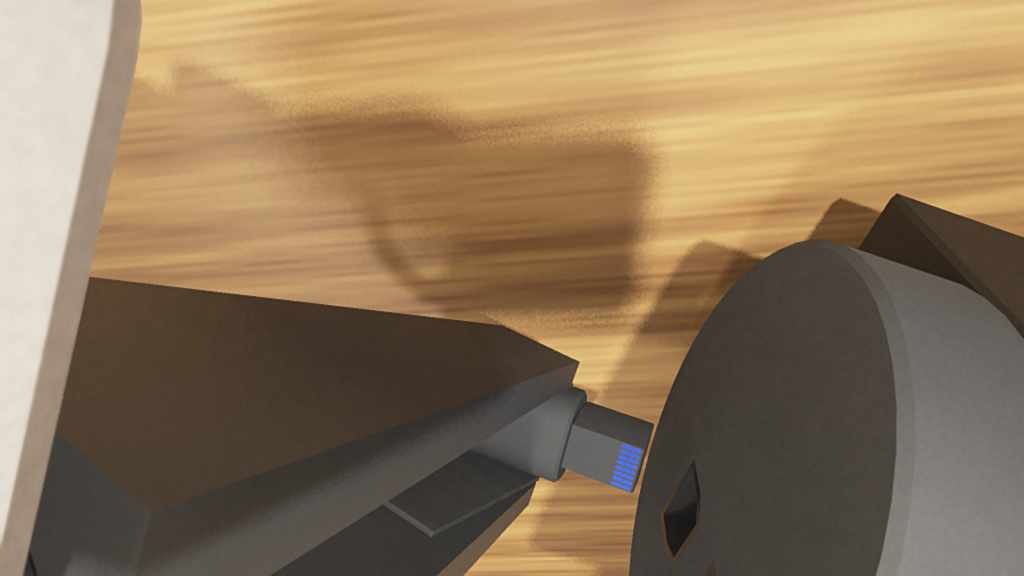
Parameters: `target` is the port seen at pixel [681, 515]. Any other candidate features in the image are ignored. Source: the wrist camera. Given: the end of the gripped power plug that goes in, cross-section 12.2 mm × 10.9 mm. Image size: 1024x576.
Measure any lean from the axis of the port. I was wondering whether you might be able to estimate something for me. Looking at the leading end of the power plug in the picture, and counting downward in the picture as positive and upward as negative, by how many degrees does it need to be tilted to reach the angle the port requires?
-3°

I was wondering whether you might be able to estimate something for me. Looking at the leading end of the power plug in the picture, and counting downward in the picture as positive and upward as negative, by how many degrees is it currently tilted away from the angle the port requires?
+3°

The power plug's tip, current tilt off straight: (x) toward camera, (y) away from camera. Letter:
x

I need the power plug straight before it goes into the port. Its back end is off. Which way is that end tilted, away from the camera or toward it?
Away from the camera.

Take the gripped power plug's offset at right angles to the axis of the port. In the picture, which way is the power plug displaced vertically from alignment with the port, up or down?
Up

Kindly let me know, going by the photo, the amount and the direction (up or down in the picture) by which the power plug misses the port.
Up, 7.1 mm

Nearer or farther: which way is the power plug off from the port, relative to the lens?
Farther

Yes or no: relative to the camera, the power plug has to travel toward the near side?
Yes

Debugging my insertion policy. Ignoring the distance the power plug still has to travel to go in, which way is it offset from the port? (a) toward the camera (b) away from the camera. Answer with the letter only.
b
